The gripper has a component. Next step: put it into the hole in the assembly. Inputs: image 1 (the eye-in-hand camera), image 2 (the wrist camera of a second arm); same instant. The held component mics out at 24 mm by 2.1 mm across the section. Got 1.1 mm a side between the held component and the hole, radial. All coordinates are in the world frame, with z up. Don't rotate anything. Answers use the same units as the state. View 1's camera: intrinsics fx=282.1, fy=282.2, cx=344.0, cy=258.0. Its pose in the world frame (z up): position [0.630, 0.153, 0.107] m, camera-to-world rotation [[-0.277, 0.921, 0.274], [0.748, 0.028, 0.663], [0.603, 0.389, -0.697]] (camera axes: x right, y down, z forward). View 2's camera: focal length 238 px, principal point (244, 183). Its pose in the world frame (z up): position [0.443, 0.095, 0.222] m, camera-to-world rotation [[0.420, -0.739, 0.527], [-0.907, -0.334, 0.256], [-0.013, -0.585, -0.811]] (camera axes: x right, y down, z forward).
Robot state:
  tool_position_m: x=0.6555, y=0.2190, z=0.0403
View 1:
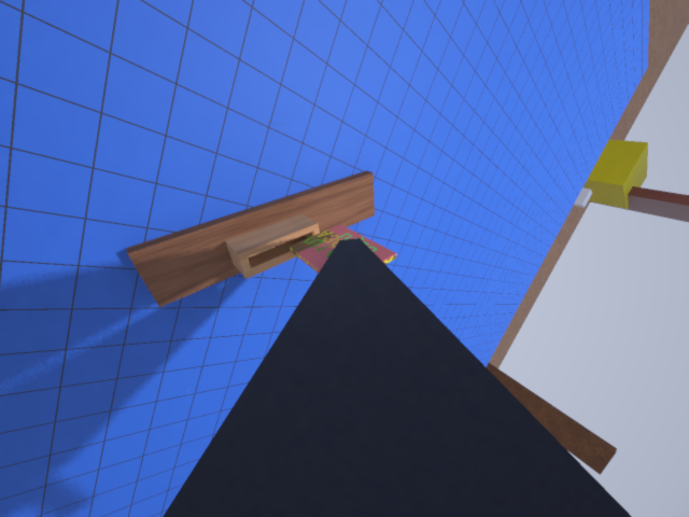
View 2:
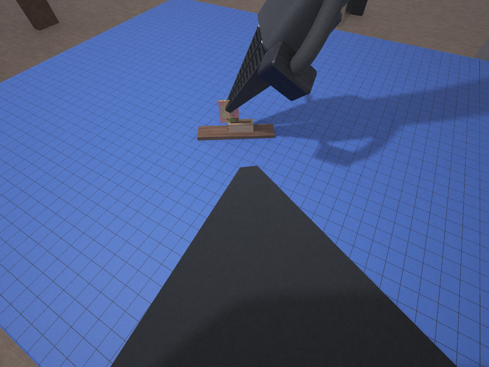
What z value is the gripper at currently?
0.0403 m
